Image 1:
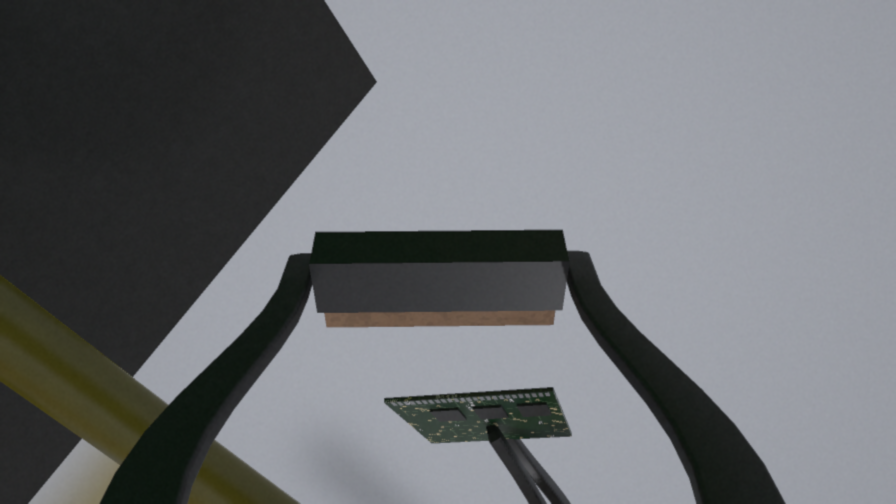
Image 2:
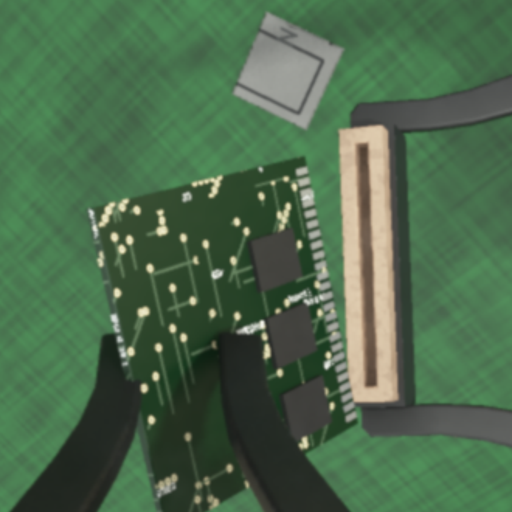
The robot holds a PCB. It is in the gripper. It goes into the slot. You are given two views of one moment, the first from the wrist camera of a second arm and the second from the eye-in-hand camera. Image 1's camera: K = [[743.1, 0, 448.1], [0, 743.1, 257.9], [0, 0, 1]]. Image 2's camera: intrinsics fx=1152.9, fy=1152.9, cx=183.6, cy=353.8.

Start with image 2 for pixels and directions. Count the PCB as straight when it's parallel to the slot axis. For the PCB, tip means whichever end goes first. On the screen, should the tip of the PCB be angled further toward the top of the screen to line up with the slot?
No
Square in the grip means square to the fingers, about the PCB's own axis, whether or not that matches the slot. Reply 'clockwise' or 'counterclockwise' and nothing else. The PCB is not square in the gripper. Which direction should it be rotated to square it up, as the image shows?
clockwise
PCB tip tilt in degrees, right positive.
21
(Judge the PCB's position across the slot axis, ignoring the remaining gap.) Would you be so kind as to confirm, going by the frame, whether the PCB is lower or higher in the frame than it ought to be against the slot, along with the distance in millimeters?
Lower, 8 mm
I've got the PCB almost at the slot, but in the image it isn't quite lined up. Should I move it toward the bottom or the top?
top
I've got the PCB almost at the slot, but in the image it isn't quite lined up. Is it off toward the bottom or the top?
bottom
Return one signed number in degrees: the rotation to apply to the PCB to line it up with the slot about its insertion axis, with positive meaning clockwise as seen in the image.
4
